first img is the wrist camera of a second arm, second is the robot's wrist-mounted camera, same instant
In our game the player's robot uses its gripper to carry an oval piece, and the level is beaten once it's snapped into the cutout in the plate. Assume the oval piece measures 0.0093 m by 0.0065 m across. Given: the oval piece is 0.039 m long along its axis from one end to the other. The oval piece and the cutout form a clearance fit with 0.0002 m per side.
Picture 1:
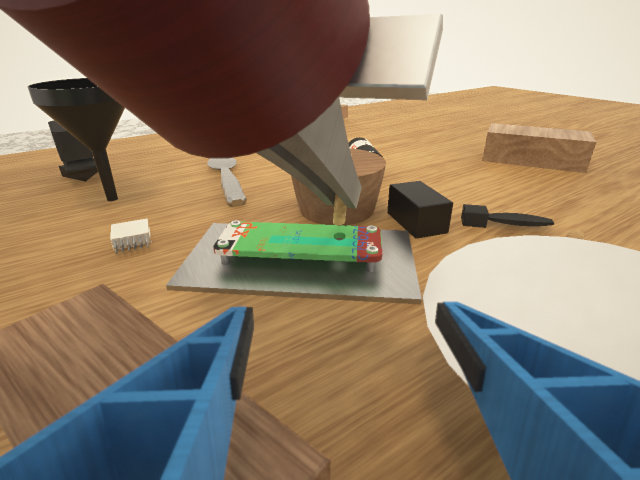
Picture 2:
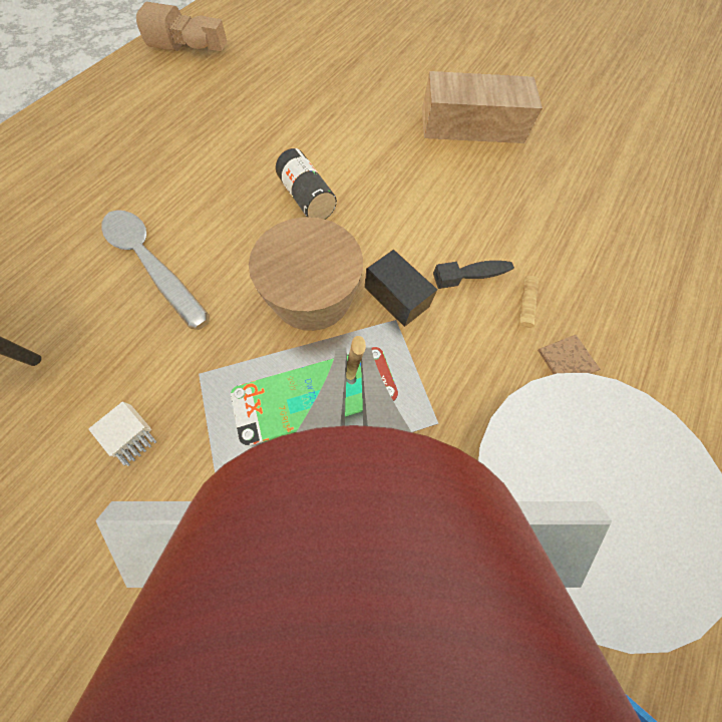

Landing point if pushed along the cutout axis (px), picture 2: [350, 377]
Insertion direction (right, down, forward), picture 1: [0.01, 0.88, 0.48]
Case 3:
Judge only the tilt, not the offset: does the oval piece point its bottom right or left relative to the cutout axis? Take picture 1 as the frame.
Left
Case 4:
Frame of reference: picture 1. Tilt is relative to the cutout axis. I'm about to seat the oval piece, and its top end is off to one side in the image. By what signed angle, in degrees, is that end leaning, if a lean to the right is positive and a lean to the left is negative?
4°
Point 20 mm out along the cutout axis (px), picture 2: [351, 364]
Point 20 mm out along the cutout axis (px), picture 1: [340, 204]
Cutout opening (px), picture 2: [350, 376]
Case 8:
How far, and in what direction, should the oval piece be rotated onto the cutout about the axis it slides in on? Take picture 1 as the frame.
18 degrees counterclockwise
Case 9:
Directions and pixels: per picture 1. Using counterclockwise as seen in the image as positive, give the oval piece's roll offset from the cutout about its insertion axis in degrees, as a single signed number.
-18
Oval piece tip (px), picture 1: [339, 221]
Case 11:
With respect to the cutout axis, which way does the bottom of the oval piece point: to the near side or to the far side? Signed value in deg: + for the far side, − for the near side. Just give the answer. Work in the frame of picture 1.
3
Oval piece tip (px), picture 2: [350, 371]
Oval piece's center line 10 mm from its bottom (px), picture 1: [340, 205]
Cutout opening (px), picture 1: [339, 236]
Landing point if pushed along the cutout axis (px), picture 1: [338, 236]
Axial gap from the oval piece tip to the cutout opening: 0.94 cm
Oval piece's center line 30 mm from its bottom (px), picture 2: [356, 352]
